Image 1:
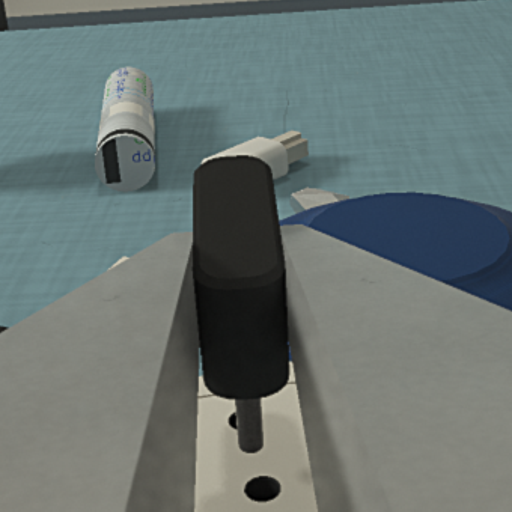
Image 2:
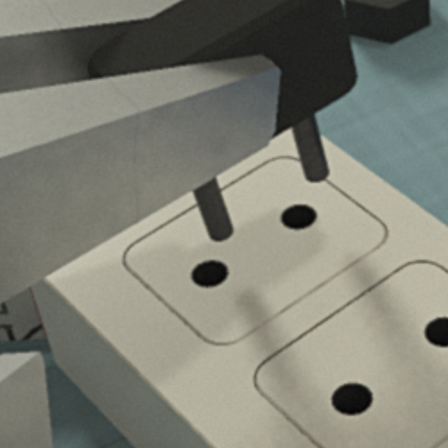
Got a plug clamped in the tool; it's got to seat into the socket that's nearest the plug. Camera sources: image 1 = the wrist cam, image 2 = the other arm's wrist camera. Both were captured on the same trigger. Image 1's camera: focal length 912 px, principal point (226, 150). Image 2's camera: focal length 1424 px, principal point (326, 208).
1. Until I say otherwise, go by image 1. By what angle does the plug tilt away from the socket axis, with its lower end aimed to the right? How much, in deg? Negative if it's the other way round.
-1

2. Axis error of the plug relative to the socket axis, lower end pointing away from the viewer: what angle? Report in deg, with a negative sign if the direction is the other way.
+7

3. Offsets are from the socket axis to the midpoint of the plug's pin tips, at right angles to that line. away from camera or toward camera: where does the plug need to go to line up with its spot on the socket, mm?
toward camera, 4 mm

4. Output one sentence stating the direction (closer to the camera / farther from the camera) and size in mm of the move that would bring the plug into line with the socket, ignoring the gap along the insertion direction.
Move it 4 mm closer to the camera.

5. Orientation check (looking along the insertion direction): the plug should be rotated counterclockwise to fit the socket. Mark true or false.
True

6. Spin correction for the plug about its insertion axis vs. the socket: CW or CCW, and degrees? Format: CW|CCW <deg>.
CCW 7
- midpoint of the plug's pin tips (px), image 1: (248, 406)
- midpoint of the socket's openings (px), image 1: (253, 452)
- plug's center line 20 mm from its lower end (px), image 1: (242, 318)
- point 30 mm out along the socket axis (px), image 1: (240, 308)
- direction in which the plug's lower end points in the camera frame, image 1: [0.06, 0.88, 0.47]
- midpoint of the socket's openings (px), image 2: (255, 244)
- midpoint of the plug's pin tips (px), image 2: (270, 204)
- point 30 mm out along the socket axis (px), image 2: (231, 107)
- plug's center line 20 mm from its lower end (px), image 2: (243, 119)
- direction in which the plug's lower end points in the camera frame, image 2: [0.17, 0.65, 0.74]
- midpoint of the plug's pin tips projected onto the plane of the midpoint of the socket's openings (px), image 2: (274, 234)
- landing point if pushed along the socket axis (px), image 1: (251, 438)

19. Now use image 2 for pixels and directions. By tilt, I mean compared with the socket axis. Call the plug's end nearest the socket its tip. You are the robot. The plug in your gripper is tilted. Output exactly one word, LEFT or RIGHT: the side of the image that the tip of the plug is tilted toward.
RIGHT

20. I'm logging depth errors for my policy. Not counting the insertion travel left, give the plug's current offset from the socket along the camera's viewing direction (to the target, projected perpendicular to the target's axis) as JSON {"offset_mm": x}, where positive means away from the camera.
{"offset_mm": 2}
